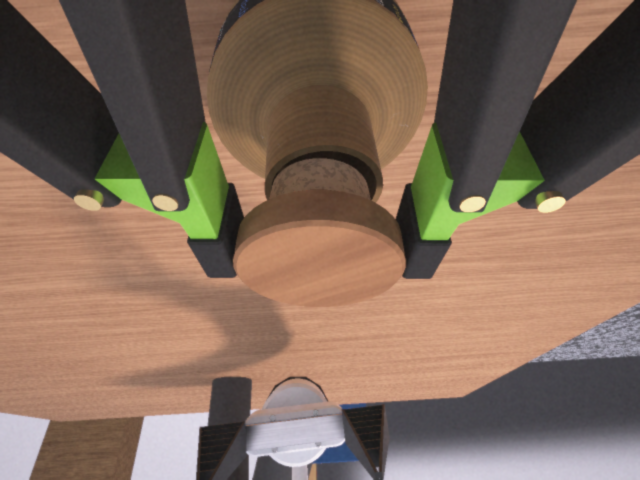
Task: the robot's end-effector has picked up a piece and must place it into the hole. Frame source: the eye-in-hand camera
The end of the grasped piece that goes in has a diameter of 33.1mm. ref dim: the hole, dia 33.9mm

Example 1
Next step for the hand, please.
Swing the piece's back end 3° right, pivoting on its leading end. Move the piece 1.3 mm right. Then guide it straight in.
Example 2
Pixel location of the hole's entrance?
(324, 191)
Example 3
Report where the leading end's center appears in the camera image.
(320, 195)
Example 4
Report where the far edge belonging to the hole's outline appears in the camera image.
(325, 223)
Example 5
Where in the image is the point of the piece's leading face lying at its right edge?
(368, 193)
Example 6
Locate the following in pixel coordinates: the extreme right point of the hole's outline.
(376, 188)
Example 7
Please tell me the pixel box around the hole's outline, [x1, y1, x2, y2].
[271, 150, 376, 223]
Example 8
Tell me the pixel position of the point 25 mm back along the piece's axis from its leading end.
(319, 262)
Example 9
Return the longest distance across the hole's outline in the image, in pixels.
106 px
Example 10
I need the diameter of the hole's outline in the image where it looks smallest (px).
72 px
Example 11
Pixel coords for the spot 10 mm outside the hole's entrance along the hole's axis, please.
(325, 216)
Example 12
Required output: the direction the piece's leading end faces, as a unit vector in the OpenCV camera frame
[0.01, -0.83, 0.56]
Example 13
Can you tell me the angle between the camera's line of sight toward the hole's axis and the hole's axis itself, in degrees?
48°
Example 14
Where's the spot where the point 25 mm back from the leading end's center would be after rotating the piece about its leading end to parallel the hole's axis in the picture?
(324, 262)
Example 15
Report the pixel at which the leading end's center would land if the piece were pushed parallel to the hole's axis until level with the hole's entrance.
(319, 192)
